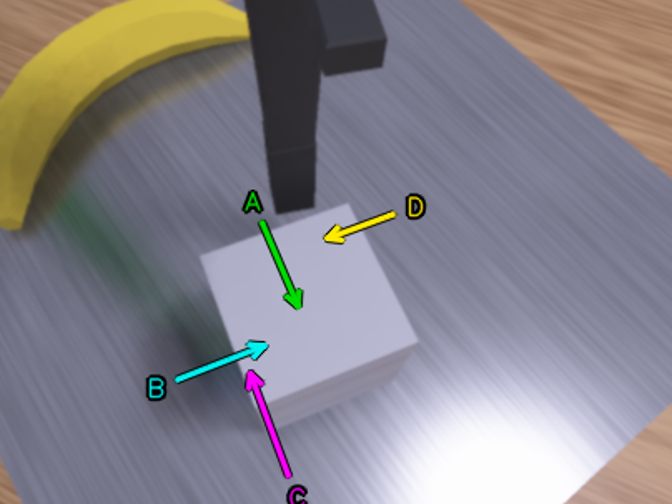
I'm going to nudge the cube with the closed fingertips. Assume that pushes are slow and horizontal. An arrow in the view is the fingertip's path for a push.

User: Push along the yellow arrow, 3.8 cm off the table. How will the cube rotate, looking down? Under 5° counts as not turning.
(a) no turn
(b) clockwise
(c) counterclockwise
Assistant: c
